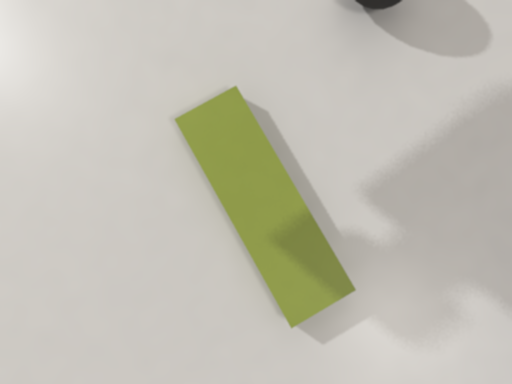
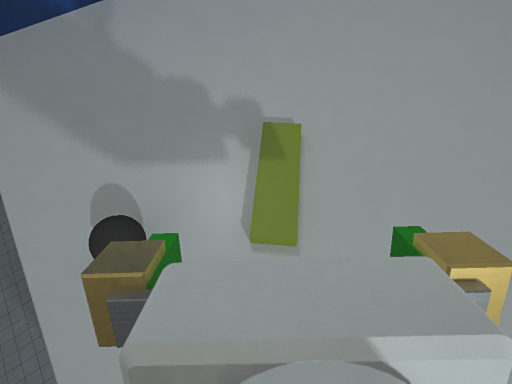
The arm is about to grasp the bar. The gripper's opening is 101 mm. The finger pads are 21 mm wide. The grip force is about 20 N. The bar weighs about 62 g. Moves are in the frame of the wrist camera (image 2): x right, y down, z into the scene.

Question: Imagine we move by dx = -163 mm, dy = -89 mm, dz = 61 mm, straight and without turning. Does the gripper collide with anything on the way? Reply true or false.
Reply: false

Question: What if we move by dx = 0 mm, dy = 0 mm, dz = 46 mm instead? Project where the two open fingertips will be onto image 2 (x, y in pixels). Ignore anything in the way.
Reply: (198, 237) and (358, 232)

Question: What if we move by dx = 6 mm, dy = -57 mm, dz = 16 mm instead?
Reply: (199, 141) and (386, 134)

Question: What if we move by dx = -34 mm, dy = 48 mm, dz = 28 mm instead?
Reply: (134, 325) and (309, 321)

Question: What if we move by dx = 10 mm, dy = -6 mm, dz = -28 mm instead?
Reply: (189, 250) and (444, 243)
